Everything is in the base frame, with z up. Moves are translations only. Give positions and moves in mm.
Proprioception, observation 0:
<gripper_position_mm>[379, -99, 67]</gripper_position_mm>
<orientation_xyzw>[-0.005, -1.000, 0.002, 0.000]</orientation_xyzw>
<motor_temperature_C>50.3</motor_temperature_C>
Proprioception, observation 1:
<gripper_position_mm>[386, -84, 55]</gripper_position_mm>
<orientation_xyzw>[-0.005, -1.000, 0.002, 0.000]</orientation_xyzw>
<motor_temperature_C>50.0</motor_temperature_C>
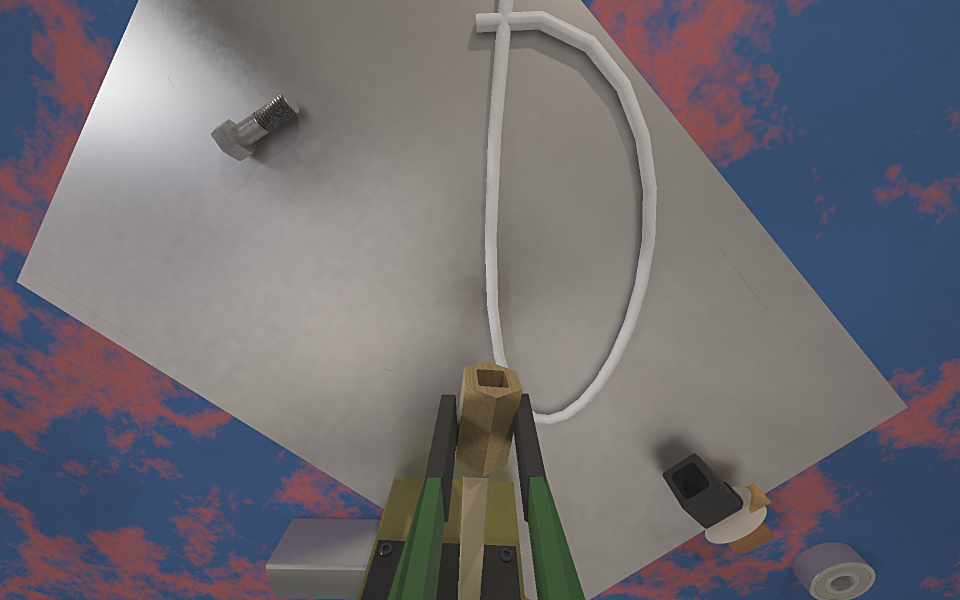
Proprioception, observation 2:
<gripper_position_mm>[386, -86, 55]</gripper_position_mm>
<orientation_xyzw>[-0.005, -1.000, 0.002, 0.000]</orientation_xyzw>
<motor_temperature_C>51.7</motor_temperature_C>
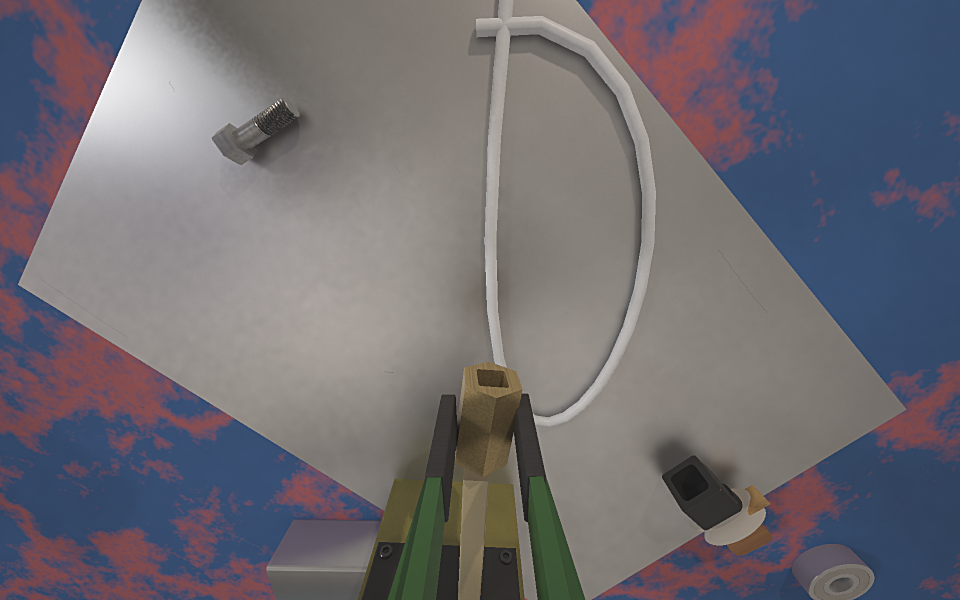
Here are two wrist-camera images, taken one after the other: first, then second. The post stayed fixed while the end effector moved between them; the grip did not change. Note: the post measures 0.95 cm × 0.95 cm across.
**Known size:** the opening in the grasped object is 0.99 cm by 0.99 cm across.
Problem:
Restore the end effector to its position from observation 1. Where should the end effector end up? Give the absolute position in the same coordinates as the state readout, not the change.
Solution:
[386, -84, 55]

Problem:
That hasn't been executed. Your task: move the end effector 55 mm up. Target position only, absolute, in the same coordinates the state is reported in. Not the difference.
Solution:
[386, -86, 110]

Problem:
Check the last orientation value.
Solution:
[-0.005, -1.000, 0.002, 0.000]
